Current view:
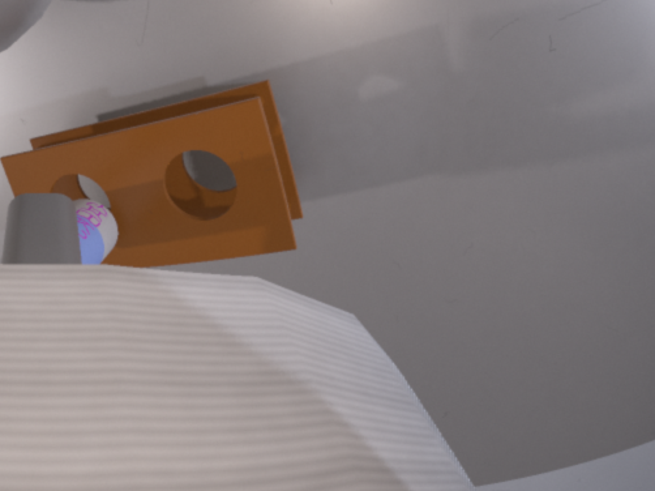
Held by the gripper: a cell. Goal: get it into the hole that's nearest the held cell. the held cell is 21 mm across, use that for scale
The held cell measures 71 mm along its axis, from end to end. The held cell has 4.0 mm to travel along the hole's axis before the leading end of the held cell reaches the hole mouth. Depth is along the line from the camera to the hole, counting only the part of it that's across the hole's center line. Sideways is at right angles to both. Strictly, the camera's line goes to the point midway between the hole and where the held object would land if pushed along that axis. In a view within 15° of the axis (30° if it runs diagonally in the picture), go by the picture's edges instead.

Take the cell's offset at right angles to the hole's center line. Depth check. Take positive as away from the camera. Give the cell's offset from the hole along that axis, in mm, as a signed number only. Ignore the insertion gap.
+1

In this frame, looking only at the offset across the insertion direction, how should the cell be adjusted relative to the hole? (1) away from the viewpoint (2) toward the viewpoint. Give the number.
2

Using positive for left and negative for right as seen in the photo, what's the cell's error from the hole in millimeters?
-7 mm

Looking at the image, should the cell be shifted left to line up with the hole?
Yes

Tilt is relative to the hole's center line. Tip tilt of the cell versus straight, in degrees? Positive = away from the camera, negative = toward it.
+8°

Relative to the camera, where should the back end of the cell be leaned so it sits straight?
Away from the camera

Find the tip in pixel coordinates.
(88, 228)

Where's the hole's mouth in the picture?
(79, 205)

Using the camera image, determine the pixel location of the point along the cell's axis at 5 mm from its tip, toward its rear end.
(82, 234)

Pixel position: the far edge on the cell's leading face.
(69, 246)

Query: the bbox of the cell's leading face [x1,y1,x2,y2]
[59, 198, 118, 257]

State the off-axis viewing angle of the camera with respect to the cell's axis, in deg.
32°

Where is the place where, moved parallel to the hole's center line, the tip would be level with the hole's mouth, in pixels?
(93, 223)
